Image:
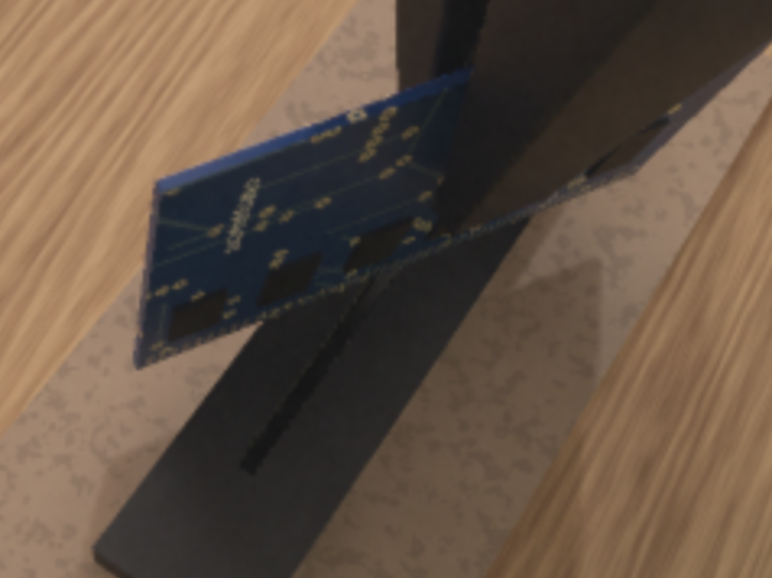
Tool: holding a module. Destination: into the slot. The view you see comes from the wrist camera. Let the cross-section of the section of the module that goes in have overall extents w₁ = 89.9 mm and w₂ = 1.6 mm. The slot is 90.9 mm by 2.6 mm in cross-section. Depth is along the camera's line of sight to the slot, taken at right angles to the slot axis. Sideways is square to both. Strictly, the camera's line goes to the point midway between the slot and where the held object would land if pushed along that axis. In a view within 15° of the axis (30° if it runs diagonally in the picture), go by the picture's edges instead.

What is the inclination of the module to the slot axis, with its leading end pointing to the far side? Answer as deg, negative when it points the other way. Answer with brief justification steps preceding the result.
Leading end at (393,264)
10 mm back along its center line: (415,234)
If it were straight, that would be at (411,228)
The difference has a component of 3.7 px to the near side
At about 5.72 px/mm, that's 3.7 / 5.72 = 0.6 mm
Its tail end leans asin(0.6 / 10) = 3° that way, so its leading end points to the far side
Final answer: 3

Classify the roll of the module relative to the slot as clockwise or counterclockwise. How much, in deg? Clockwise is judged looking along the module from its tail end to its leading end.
31 degrees clockwise

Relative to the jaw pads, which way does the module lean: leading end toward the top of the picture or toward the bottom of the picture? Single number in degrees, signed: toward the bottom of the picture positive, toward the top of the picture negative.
-5

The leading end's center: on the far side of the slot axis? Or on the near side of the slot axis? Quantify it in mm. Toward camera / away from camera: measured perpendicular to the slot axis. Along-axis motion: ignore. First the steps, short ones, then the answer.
Leading end at (393,264), slot at (400,251)
Gap along the axis ≈ 0.5 mm
Pushed straight in, it lands at (392,266)
Its miss has a component of 17.1 px to the near side
Scale that way ≈ 5.37 px/mm
Offset = 17.1 / 5.37 = 3.2 mm
Final answer: 3.2 mm to the near side

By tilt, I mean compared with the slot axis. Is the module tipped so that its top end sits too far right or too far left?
right

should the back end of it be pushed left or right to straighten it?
left

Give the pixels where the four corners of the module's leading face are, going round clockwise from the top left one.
(145,356), (615,172), (620,180), (149,366)

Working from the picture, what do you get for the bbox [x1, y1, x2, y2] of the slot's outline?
[242, 68, 535, 467]

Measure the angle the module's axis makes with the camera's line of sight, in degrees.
32

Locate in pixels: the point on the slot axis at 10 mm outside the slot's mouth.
(419,214)

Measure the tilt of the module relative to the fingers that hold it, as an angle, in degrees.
6
